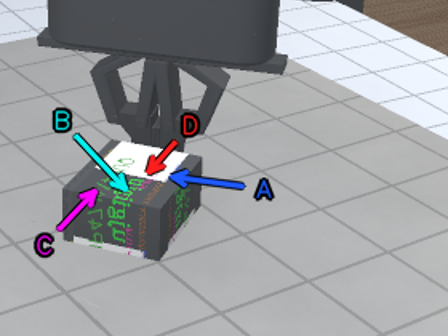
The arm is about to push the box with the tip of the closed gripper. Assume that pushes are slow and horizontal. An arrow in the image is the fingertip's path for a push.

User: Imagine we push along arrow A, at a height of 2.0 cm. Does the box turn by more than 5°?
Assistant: Yes
